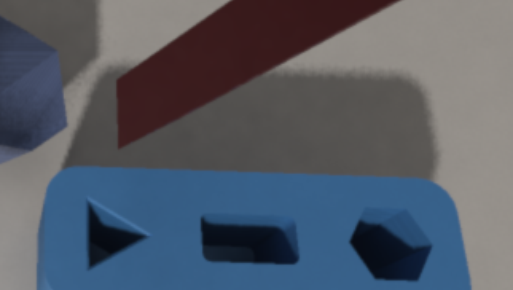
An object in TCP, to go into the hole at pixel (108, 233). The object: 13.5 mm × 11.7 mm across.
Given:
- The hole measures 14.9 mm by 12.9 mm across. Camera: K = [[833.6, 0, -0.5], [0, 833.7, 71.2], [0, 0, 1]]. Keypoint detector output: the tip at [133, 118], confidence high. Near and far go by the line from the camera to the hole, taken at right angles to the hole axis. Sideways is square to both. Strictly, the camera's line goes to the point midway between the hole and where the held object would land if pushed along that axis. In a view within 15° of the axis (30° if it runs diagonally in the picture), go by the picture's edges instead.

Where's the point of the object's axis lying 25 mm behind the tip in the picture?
[211, 72]

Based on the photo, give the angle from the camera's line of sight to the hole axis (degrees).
15

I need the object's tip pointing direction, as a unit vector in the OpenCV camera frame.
[-0.35, 0.34, 0.87]

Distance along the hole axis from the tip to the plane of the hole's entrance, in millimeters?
Can't tell exactly from nearly end-on: roughly 32 to 52 mm. A look from the side would help.

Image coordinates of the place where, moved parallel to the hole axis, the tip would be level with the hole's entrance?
[108, 177]

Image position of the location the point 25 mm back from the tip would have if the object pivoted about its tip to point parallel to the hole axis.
[157, 62]

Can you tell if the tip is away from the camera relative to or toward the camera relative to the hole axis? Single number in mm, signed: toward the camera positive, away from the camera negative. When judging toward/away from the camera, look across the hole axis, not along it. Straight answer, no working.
-11.6

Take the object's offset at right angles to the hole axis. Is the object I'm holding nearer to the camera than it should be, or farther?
It's farther than it should be.

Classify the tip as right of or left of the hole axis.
Left

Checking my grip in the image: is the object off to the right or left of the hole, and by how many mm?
Left, 5.4 mm

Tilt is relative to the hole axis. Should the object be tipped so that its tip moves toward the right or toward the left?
Its tip should move toward the right.

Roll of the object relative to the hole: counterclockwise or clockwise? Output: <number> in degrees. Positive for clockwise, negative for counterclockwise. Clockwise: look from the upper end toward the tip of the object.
-1
